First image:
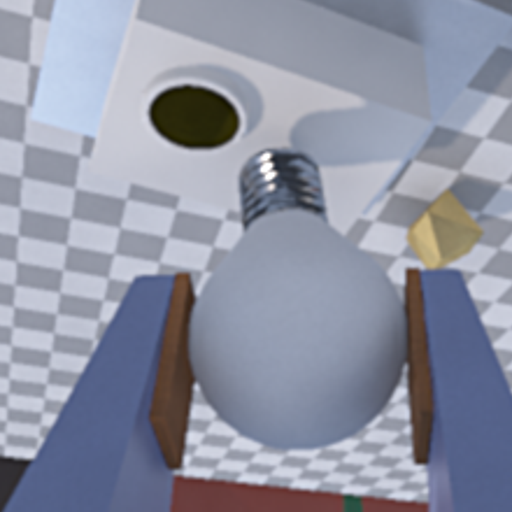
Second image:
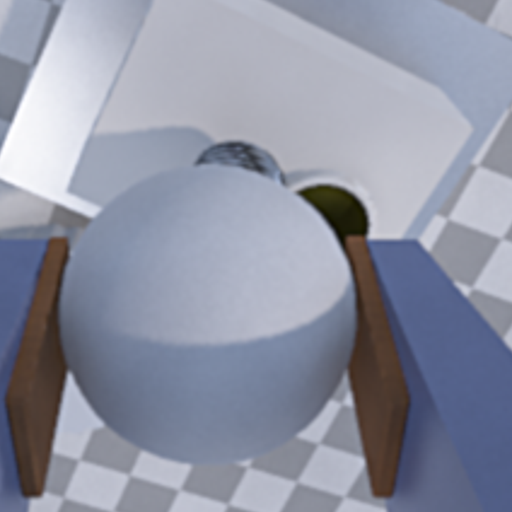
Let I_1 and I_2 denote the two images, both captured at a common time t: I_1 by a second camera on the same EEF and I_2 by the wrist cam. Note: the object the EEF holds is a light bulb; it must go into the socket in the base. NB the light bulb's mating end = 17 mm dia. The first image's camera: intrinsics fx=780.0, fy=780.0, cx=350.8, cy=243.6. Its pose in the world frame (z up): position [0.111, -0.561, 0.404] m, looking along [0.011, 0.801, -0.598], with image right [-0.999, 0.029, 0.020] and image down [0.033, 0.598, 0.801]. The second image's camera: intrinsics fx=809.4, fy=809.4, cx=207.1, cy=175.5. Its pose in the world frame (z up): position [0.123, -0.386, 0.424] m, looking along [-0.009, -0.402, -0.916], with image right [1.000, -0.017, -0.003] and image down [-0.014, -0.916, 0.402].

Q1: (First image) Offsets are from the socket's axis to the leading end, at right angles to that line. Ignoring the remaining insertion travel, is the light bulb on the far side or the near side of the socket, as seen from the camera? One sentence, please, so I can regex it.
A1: It is on the far side.
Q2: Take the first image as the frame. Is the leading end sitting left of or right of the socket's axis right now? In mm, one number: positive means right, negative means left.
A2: +17.6
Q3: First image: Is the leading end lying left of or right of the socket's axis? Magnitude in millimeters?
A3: 17.6 mm right
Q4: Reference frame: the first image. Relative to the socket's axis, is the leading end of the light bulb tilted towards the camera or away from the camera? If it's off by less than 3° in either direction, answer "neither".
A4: neither
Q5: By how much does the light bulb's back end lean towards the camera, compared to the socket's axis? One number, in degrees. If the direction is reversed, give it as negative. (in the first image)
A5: +2
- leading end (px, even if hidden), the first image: (279, 174)
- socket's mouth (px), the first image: (194, 119)
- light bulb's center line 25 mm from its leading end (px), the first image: (291, 273)
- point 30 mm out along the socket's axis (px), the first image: (177, 241)
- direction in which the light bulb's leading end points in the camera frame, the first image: [-0.15, -0.78, 0.61]
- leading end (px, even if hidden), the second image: (236, 183)
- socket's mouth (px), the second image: (321, 227)
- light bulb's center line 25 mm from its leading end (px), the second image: (220, 256)
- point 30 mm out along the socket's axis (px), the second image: (346, 320)
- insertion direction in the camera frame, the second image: [0.00, -0.40, 0.92]
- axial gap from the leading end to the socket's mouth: 5.0 mm
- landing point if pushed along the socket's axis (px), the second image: (236, 171)
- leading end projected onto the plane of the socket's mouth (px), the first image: (280, 156)
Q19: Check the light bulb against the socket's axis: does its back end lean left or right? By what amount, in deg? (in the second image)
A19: 7° left
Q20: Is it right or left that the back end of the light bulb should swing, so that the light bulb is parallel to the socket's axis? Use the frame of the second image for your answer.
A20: right
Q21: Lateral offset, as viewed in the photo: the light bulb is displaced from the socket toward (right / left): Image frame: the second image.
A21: Left
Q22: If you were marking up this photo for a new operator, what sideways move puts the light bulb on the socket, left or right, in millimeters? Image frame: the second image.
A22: Right, 13.2 mm
